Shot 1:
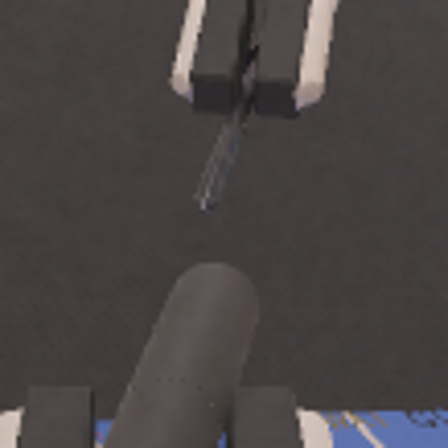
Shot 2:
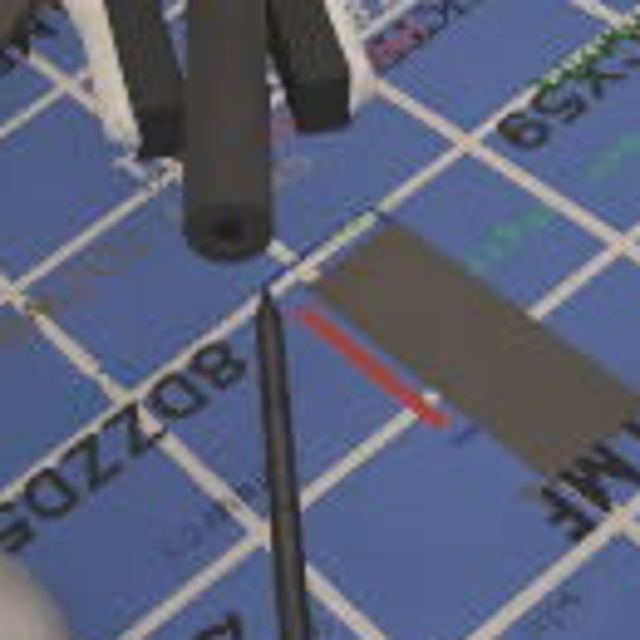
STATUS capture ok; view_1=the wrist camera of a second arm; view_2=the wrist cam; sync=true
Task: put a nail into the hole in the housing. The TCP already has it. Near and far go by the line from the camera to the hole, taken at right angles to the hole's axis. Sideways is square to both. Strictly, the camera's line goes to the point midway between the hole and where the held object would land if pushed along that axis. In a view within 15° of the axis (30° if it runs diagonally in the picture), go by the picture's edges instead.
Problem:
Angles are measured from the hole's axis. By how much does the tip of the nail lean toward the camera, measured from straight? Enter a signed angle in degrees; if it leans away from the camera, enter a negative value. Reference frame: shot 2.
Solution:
2°

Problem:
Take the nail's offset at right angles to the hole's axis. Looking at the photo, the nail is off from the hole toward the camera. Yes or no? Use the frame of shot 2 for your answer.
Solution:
Yes

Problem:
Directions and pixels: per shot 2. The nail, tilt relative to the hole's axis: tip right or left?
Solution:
left

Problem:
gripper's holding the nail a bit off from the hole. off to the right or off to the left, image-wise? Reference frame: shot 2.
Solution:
to the right
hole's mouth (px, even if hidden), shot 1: (215, 302)
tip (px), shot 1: (202, 210)
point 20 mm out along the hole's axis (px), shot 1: (243, 227)
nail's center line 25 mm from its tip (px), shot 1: (228, 144)
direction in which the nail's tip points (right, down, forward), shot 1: [-0.16, 0.26, -0.95]
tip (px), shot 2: (265, 286)
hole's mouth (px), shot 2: (228, 233)
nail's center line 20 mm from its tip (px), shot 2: (281, 471)
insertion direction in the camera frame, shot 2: [-0.02, -0.75, 0.66]
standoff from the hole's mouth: 11.9 mm
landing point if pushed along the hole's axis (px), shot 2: (262, 194)
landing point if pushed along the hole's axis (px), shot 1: (182, 253)

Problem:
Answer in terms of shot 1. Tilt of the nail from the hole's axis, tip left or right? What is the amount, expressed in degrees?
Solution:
1 degree right

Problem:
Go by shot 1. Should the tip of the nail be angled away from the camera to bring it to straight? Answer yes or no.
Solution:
yes

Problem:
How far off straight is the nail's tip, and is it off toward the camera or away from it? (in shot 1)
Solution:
3°, toward the camera
